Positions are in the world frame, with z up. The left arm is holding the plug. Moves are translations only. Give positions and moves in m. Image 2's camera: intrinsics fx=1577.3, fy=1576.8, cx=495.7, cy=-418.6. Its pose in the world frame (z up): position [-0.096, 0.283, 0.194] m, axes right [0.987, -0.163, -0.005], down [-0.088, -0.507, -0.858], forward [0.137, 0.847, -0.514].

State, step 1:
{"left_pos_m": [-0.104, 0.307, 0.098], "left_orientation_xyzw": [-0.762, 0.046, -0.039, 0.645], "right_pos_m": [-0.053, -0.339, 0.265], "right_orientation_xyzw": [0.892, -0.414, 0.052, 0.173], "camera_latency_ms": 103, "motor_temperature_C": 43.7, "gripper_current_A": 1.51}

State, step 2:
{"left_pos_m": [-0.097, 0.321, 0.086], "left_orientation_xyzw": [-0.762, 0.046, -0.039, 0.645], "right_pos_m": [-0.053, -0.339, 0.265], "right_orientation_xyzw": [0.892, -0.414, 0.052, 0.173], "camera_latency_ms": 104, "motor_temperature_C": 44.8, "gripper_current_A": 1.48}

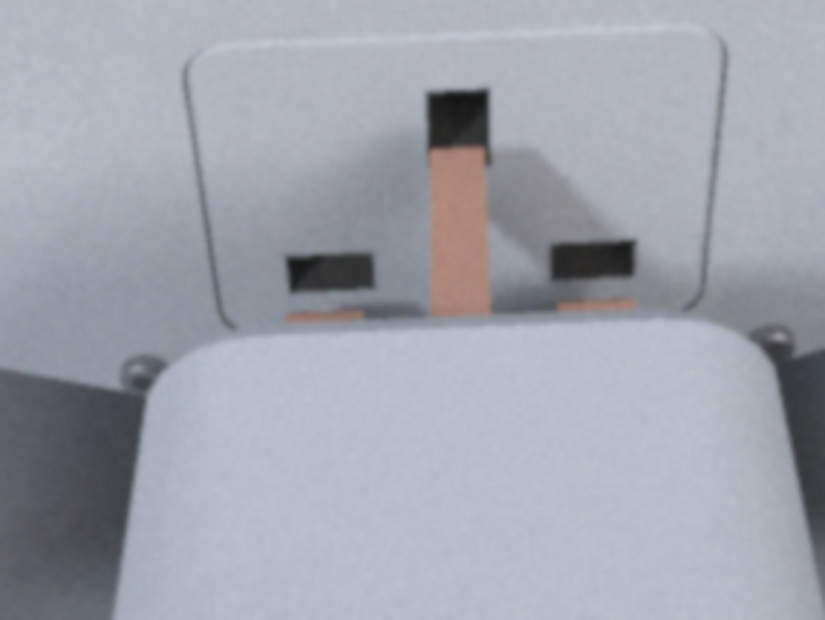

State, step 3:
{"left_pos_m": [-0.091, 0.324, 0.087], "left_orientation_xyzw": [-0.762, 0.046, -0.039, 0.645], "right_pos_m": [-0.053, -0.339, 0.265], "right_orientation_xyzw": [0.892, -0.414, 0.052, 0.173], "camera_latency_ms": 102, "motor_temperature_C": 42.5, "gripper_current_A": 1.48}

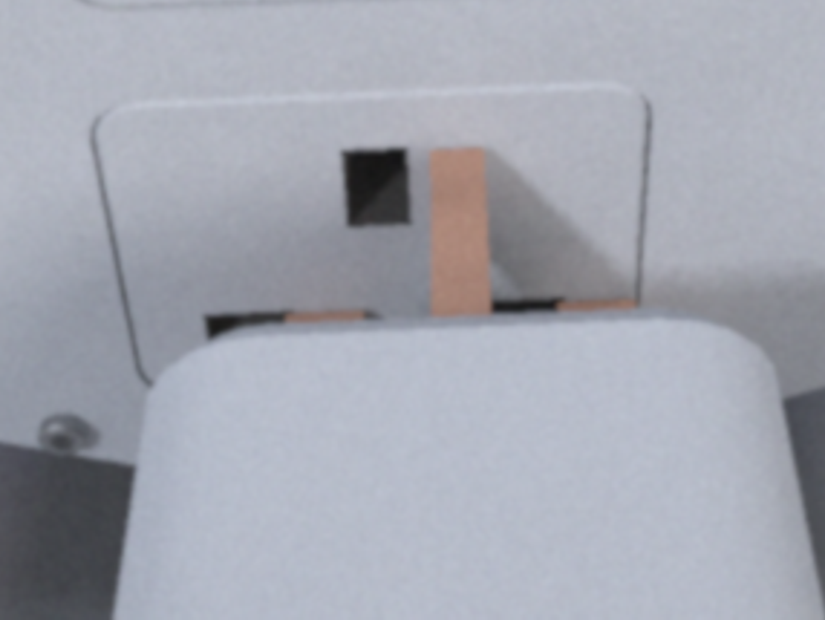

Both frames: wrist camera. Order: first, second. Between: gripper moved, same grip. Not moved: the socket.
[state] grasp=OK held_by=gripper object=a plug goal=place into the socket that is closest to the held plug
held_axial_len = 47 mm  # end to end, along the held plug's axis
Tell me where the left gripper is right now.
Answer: [-0.091, 0.324, 0.087]
